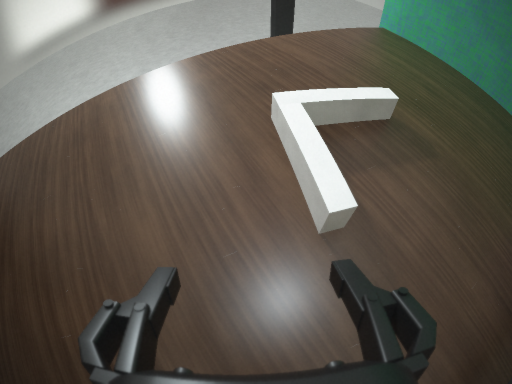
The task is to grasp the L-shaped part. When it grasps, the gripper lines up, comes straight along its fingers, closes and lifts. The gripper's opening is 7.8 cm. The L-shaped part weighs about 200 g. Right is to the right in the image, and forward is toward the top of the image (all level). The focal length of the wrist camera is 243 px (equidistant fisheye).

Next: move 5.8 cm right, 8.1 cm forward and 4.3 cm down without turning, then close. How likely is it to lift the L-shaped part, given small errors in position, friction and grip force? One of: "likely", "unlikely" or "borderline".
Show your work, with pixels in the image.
Open fingertips: (279, 193) and (366, 190)
Their height above the table: 1.0 cm
Way in: clear.
The fingers overlap it by 4.0 cm from their tips.
Width at the pads: 2.8 cm
Once gripped, the pads press on it head-on.
Weight: about 200 g
Center of mass: (328, 125)
The pads can hold that.
Answer: likely

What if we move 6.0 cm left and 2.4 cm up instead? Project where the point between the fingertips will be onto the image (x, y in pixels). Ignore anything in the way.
(122, 255)
